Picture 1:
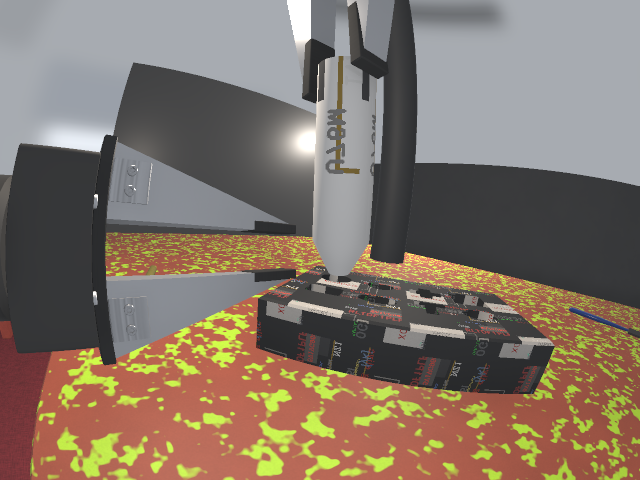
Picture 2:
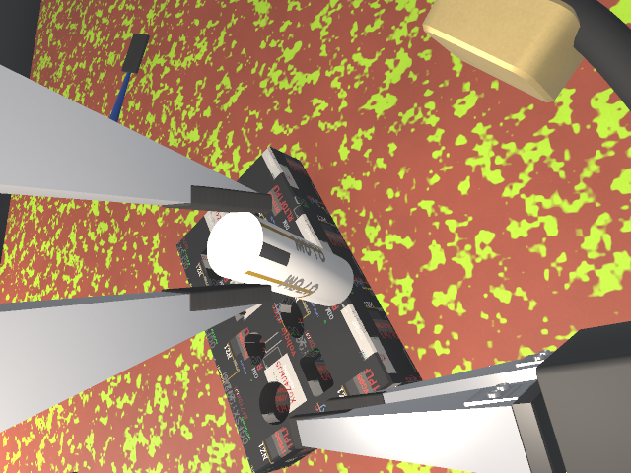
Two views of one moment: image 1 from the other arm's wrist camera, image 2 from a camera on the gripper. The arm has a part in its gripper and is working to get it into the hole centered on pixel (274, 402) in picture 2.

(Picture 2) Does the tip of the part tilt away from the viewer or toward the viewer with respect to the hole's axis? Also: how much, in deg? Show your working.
Tip at [343, 285]
50 mm back along its center line: [286, 263]
If it were straight, that would be at [269, 272]
The difference has a component of 16.0 px toward the viewer
At about 1.99 px/mm, that's 16.0 / 1.99 = 8.0 mm
Its back end leans asin(8.0 / 50) = 9° that way, so its tip points away from the viewer
So: away, 9°
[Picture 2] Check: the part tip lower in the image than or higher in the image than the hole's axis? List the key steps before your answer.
Tip at [343, 285], hole at [274, 402]
Gap along the axis ≈ 24.3 mm
Pushed straight in, it lands at [370, 290]
Its miss has a component of 112.2 px toward the top of the picture
Scale that way ≈ 1.96 px/mm
Offset = 112.2 / 1.96 = 57.2 mm
So: higher
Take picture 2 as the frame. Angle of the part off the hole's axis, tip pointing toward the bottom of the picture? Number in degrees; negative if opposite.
3
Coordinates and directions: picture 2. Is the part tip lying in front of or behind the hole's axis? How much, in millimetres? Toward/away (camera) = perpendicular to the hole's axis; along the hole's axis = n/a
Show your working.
Picture 2: tip at [343, 285], hole at [274, 402]
Picture 1: tip at [338, 271], hole at [336, 278]
Let g be the gap along the axis, d the offset away from picture 2's camera, and s the offset downward in picture 2
s ≈ -57.3 mm
In picture 2 it looks -35.9 mm out along the axis: 0.68 g + 0.73 d + 0.11 s = -35.9
In picture 1 it looks 2.7 mm out along the axis: 0.97 g + 0.18 d + 0.16 s = 2.7
Solving: g = 23.9 mm, d = -62.8 mm
So: in front, 62.8 mm
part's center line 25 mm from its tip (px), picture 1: [342, 210]
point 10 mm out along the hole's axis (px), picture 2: [261, 404]
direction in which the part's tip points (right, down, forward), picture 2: [0.47, 0.25, 0.84]
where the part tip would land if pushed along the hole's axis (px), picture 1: [331, 325]
